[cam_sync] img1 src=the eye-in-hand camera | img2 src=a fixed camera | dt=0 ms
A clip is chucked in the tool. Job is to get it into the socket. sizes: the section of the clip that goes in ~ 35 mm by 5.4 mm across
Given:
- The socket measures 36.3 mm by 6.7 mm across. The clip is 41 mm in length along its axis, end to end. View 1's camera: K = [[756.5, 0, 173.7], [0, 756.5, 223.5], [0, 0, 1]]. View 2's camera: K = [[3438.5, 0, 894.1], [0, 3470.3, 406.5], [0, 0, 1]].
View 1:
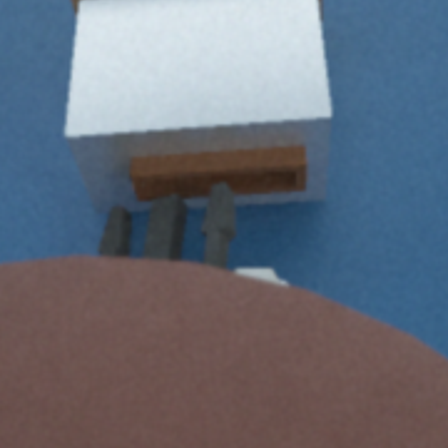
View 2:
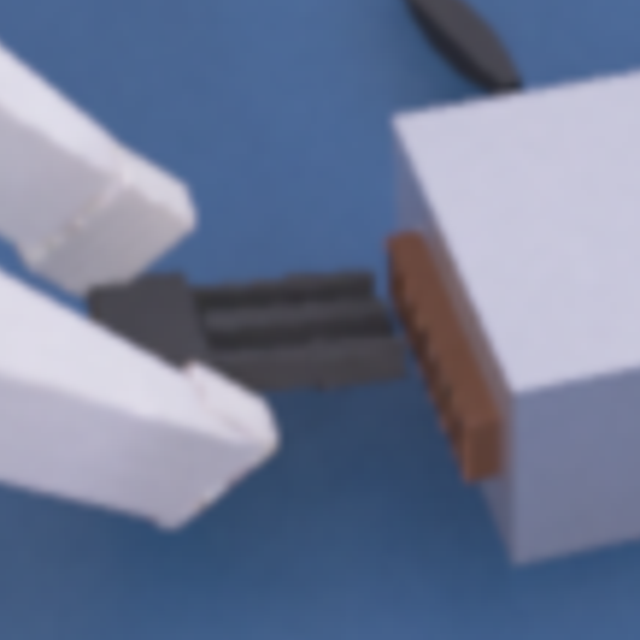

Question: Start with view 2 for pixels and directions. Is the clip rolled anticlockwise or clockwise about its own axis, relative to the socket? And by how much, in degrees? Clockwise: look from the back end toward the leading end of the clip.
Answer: Anticlockwise, 21°
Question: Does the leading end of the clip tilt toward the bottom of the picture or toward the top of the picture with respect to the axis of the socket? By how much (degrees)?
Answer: Down, 6°
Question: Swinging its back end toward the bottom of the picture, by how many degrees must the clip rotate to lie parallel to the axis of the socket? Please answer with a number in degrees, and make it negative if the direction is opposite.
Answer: +6
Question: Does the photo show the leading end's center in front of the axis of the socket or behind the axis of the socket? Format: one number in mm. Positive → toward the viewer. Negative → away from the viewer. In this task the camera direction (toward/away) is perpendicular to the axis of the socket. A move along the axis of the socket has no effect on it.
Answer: -10.9
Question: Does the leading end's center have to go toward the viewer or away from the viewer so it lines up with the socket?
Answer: Toward
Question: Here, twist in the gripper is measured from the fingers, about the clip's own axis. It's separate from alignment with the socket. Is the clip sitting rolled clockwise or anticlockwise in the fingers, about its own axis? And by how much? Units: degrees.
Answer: Anticlockwise, 27°
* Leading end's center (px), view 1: x=170, y=201
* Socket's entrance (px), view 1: x=218, y=183
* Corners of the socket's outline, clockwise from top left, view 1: x=141, y=180, x=296, y=170, x=296, y=187, x=145, y=196
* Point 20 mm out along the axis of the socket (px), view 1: x=220, y=257
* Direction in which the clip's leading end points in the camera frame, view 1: [0.12, -0.83, 0.55]
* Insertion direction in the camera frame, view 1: [0.01, -0.85, 0.53]
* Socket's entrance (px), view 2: x=424, y=357
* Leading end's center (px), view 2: x=389, y=322
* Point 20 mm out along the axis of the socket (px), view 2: x=284, y=385
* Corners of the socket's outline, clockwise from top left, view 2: x=389, y=257, x=460, y=426, x=460, y=461, x=391, y=292
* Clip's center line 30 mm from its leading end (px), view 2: x=176, y=342
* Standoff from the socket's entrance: 1.9 mm
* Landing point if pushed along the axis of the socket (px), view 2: x=402, y=319
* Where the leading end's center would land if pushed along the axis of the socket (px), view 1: x=170, y=194
